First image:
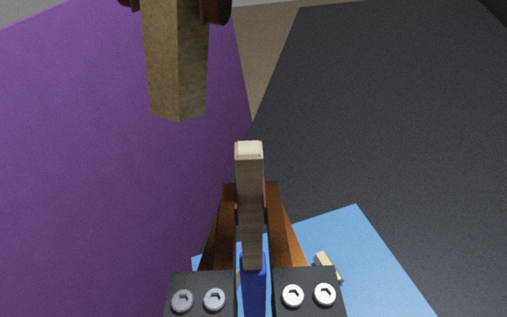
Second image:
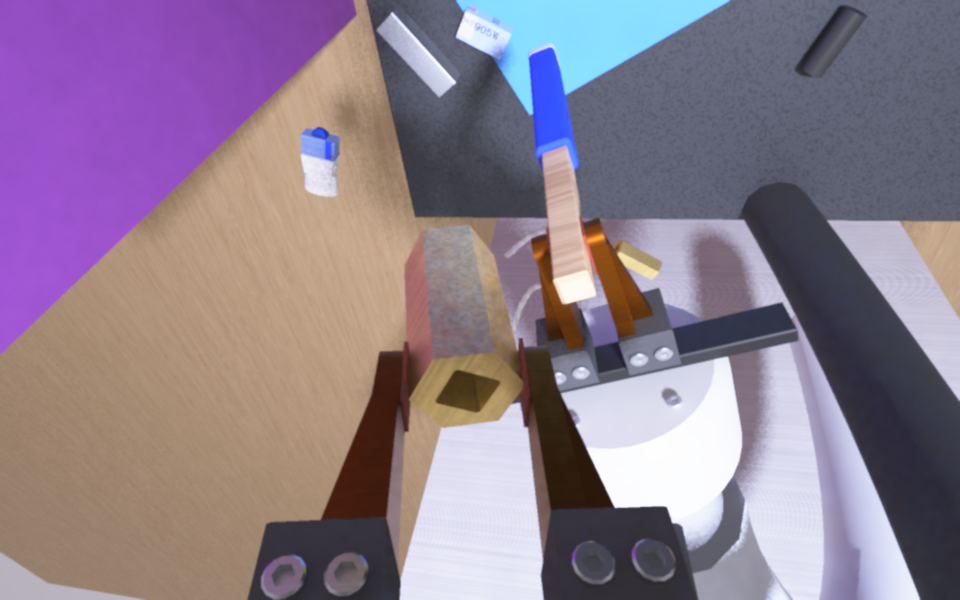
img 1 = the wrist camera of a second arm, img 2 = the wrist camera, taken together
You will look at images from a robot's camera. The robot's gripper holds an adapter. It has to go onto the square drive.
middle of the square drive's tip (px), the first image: (248, 147)
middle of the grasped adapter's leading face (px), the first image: (177, 105)
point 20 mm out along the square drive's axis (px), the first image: (246, 94)
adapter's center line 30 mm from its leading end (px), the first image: (175, 26)
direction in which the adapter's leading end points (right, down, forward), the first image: [-0.15, 0.73, 0.67]
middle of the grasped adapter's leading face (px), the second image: (449, 259)
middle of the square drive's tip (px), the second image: (575, 290)
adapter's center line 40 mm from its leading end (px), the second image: (465, 373)
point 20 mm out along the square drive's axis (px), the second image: (582, 344)
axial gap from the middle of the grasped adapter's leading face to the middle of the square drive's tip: 2.8 mm
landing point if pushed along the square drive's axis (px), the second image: (450, 253)
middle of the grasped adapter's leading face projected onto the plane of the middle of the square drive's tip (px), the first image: (179, 111)
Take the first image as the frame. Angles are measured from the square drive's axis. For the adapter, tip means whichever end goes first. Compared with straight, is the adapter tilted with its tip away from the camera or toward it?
It's tilted with its tip away from the camera.
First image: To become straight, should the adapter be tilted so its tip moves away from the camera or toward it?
It should be tilted so its tip moves toward the camera.
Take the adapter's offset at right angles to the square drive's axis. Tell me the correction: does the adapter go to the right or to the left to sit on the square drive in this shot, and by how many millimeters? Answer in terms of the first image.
To the right, 22.9 millimeters
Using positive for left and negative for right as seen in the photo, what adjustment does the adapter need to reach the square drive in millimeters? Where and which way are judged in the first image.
-22.9 mm
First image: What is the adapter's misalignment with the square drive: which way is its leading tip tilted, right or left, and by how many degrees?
Left, 9 degrees
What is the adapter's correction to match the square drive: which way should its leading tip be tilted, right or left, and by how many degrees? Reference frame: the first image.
Right, 9 degrees
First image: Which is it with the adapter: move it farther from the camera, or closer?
Move it closer to the camera, 27.0 mm.
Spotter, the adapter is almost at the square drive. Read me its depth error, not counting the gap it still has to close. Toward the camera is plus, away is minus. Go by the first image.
-27.0 mm
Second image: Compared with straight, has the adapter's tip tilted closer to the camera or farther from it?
Farther from the camera.
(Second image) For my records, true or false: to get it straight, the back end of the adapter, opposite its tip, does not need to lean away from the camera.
False
